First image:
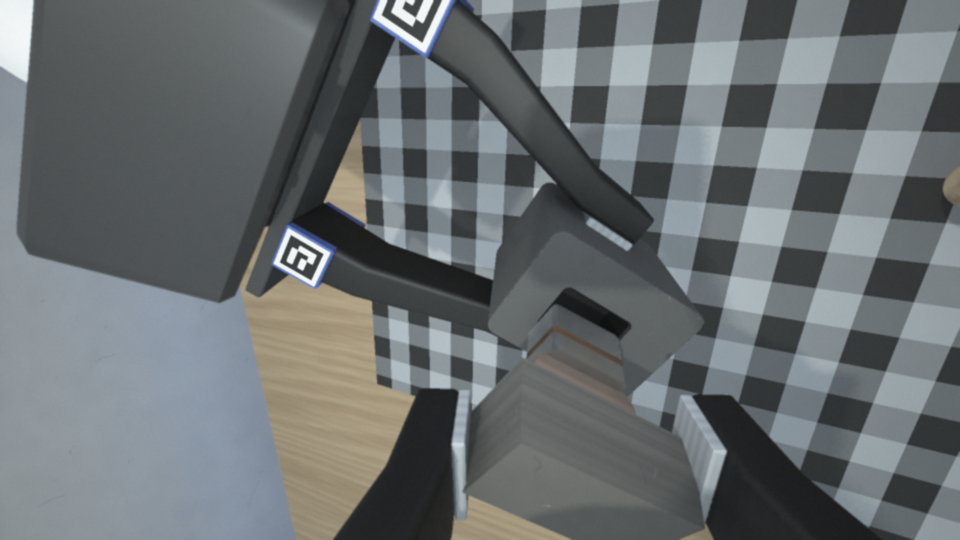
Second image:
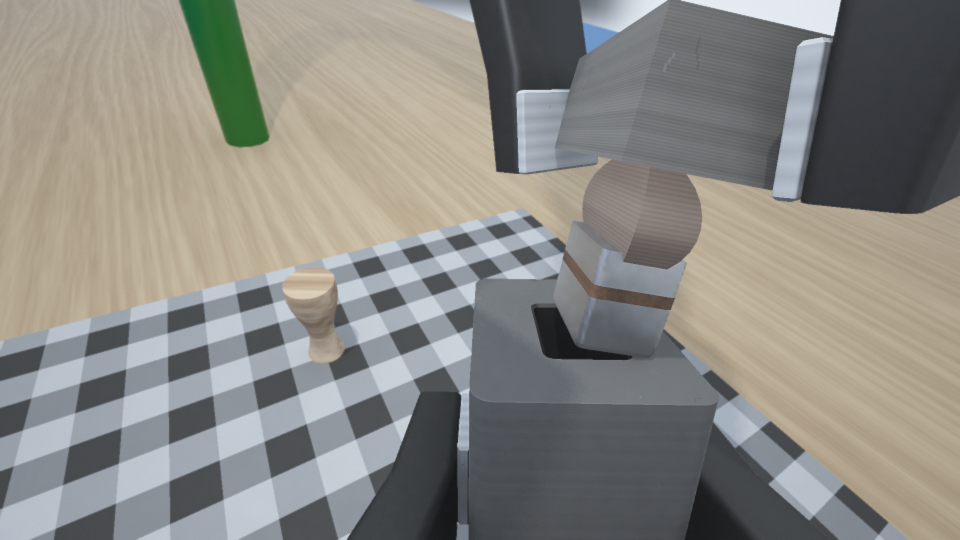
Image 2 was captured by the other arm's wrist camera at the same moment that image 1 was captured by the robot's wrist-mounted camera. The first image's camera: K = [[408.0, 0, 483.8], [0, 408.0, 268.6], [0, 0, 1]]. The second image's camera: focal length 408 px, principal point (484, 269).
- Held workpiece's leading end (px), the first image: (572, 334)
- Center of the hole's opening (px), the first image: (584, 325)
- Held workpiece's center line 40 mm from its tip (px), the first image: (577, 470)
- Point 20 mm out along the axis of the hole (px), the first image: (596, 372)
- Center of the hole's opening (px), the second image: (575, 327)
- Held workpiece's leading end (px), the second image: (596, 325)
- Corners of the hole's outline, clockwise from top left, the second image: (533, 304), (597, 305), (630, 358), (547, 356)
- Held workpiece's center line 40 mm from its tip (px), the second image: (663, 104)
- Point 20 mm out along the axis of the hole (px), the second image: (585, 228)
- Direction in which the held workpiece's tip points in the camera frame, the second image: [-0.18, 0.93, 0.31]
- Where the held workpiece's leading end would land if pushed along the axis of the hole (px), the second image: (596, 331)
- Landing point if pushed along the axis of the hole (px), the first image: (572, 331)
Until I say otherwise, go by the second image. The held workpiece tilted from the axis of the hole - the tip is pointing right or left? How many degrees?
Left, 9°
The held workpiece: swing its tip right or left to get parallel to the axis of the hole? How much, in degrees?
Right, 9°
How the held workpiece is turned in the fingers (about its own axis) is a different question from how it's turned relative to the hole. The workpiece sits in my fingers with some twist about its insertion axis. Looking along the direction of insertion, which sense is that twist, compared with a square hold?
Clockwise
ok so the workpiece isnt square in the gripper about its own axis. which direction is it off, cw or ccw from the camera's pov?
cw
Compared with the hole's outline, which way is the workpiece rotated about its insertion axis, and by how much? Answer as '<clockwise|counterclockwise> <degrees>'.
counterclockwise 2
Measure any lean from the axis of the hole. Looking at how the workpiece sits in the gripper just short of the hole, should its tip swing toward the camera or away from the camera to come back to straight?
Its tip should swing 3° away from the camera.
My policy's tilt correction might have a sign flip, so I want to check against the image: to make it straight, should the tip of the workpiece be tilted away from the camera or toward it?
The tip should be tilted away from the camera.
